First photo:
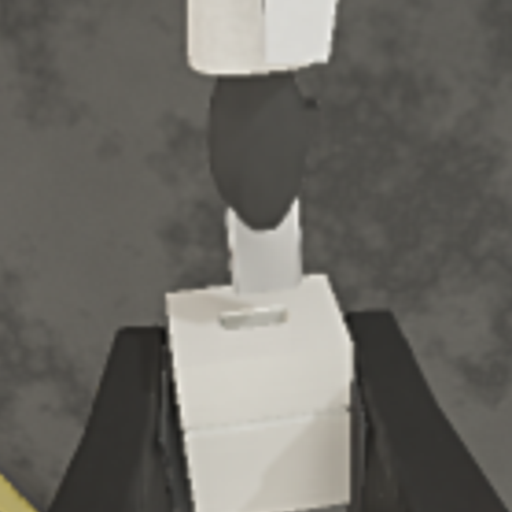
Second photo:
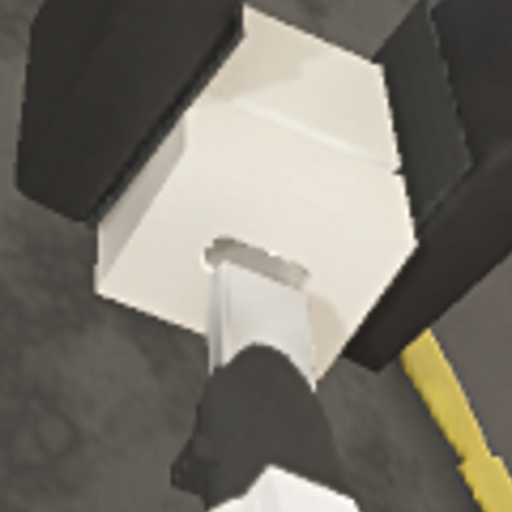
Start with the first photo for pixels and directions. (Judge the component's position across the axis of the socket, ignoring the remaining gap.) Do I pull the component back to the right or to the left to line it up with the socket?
left
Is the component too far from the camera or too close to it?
Too close to the camera, by 1.8 mm.
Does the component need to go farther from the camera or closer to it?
Farther from the camera, by 1.8 mm.
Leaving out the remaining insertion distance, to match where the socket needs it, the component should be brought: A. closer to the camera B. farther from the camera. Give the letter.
B
